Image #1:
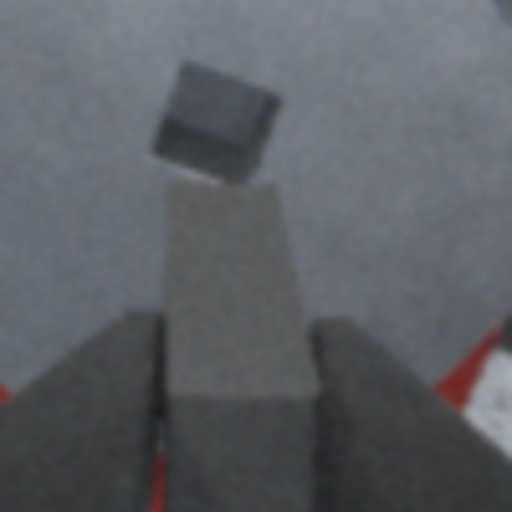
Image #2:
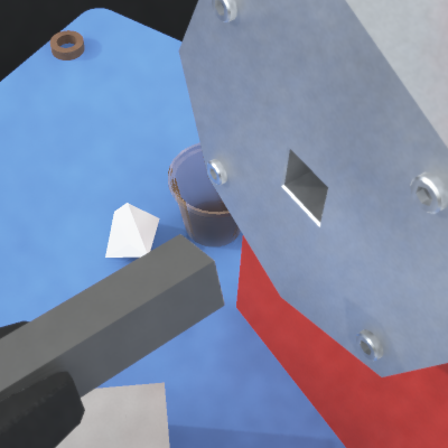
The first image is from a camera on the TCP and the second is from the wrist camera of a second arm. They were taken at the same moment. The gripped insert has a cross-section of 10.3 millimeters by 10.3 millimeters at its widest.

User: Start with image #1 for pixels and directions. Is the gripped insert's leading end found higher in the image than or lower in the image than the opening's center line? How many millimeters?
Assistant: 4.7 mm lower
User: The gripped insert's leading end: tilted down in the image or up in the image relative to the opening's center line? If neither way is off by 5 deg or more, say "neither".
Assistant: neither
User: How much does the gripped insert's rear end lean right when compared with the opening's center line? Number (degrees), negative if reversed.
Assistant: +3
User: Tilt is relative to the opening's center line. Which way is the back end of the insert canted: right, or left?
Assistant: It's canted right.
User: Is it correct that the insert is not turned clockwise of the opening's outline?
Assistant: Yes
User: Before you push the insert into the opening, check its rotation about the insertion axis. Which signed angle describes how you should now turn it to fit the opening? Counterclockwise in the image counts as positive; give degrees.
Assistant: -19°
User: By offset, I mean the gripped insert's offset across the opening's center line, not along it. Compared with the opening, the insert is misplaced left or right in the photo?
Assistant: Right
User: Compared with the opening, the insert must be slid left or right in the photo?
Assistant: Left
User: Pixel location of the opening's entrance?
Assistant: (215, 128)
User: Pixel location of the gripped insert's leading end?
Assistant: (220, 235)
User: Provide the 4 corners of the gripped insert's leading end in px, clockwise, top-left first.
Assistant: (166, 181), (277, 183), (273, 288), (164, 286)
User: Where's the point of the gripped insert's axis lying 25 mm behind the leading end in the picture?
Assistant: (229, 329)
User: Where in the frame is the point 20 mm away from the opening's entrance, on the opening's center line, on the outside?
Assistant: (210, 177)
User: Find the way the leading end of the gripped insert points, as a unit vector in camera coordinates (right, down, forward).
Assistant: [-0.02, -0.26, 0.97]
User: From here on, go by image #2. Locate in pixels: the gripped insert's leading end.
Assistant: (203, 268)
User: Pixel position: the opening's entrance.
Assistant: (303, 186)
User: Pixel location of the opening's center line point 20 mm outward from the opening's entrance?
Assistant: (212, 235)
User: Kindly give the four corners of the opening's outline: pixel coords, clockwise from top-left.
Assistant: (288, 148), (326, 187), (318, 224), (282, 186)
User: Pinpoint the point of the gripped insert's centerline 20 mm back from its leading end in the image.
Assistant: (105, 328)
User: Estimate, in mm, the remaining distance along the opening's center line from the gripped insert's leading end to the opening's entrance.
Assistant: 23.6 mm
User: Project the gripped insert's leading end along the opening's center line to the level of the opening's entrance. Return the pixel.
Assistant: (310, 209)
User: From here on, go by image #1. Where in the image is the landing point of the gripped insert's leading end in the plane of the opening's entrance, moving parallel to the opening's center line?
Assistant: (225, 171)
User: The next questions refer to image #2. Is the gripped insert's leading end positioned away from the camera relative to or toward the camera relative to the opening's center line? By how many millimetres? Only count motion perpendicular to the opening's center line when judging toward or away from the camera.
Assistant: 2.2 mm away
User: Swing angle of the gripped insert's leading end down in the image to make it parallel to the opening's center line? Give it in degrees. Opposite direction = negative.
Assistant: +2
